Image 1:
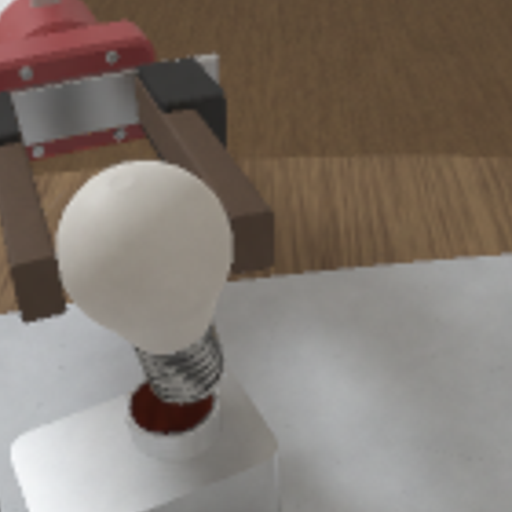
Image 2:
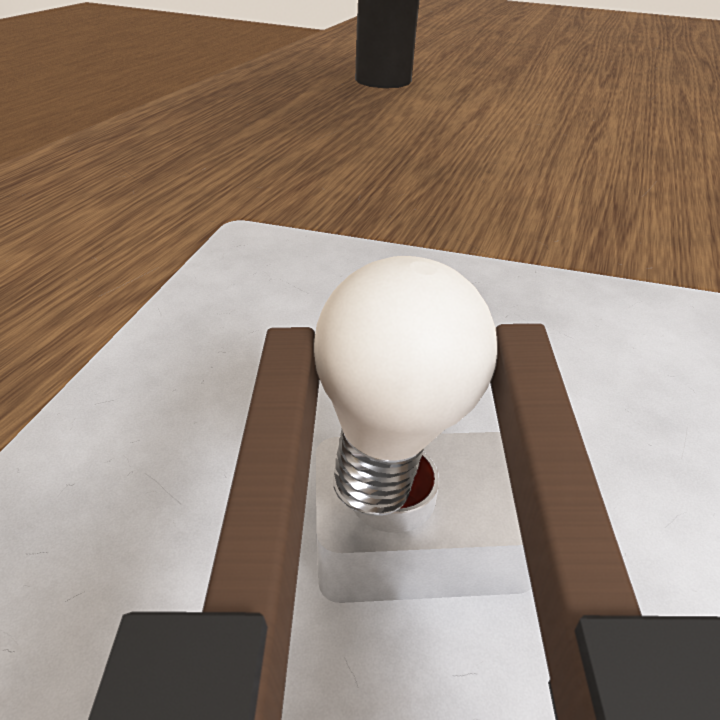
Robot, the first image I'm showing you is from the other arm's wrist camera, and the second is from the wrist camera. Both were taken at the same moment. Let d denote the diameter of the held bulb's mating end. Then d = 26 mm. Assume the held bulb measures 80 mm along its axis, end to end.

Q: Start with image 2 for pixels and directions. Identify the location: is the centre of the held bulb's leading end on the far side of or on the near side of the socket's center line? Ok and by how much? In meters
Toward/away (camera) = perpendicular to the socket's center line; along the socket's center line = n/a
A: 0.0076 m to the near side

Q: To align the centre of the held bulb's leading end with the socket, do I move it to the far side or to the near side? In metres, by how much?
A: 0.0076 m to the far side

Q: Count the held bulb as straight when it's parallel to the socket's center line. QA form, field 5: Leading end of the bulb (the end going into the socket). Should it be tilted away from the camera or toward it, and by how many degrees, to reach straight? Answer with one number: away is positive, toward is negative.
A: 4°

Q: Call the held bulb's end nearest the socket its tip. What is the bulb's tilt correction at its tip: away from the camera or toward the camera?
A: The tip needs 4° away from the camera.

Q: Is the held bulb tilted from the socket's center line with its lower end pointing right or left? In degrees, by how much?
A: 7° left

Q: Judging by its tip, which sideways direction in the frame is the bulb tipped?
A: Left

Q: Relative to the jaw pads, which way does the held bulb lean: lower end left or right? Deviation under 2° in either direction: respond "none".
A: left

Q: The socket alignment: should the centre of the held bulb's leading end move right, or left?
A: right

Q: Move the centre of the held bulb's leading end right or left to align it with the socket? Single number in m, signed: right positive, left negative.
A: 0.0075
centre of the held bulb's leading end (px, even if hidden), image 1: [187, 374]
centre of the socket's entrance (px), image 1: [170, 402]
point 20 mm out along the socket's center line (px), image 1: [161, 356]
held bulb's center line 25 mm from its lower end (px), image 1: [169, 323]
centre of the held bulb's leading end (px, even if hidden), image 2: [370, 485]
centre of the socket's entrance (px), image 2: [394, 474]
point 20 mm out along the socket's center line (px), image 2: [398, 434]
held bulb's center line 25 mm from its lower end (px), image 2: [384, 430]
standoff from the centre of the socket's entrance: 0.0026 m
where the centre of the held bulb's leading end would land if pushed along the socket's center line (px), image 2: [370, 490]
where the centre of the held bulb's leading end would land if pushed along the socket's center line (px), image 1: [188, 380]

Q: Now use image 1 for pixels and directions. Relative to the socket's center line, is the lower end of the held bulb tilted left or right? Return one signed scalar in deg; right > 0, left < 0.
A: 6

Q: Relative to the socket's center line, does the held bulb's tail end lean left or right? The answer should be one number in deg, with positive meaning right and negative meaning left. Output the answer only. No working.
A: -6
